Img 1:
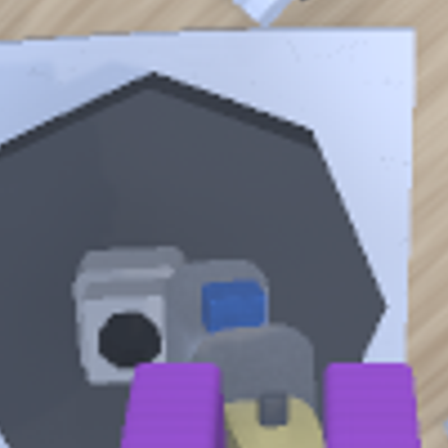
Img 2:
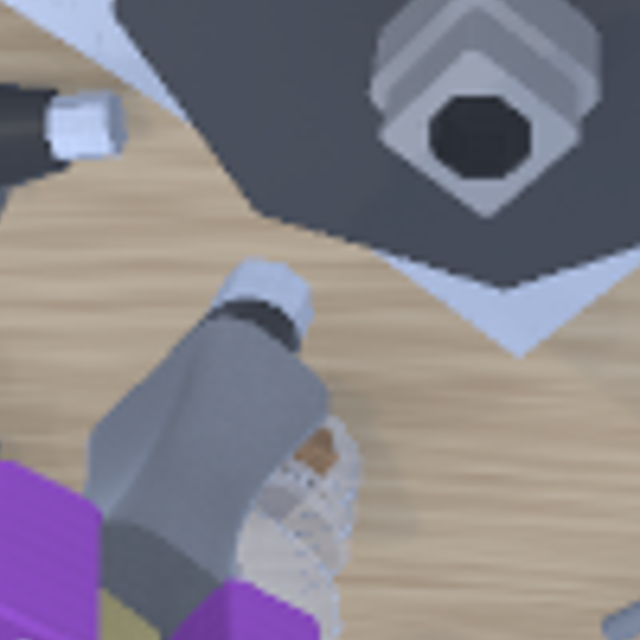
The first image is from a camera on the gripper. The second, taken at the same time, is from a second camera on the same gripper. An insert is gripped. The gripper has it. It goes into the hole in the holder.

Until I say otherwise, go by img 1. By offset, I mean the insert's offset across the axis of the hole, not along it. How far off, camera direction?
16.0 mm too close to the camera.
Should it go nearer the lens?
No
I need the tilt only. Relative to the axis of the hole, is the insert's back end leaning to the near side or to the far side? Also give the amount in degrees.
3 degrees to the near side
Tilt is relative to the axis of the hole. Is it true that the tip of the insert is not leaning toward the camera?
Yes
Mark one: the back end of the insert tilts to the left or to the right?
right
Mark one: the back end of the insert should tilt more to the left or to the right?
left
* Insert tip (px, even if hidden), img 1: (195, 305)
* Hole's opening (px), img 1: (129, 341)
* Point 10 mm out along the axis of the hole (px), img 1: (126, 365)
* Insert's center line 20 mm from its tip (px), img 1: (217, 354)
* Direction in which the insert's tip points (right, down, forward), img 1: [-0.23, -0.45, 0.86]
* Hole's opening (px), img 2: (479, 138)
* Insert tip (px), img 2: (269, 295)
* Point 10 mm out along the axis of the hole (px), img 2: (474, 193)
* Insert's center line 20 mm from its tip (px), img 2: (203, 426)
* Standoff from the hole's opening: 23.3 mm
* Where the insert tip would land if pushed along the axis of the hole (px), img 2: (302, 158)
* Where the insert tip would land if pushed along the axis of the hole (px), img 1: (195, 254)
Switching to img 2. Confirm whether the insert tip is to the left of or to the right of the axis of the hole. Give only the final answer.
Left
